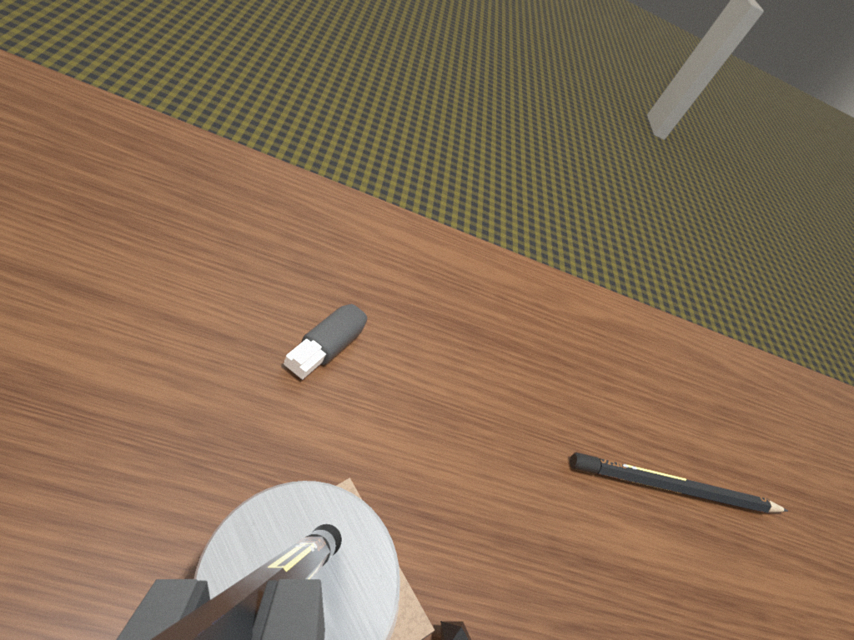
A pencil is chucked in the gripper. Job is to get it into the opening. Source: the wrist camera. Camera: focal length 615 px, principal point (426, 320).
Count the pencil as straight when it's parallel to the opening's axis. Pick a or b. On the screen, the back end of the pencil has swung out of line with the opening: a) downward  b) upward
a
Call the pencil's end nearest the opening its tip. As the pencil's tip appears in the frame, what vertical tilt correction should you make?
Tip tilted down
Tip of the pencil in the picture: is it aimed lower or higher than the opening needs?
higher
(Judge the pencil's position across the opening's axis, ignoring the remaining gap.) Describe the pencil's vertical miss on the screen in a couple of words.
Too far down
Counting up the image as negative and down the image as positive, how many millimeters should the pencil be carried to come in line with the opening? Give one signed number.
-2.8 mm
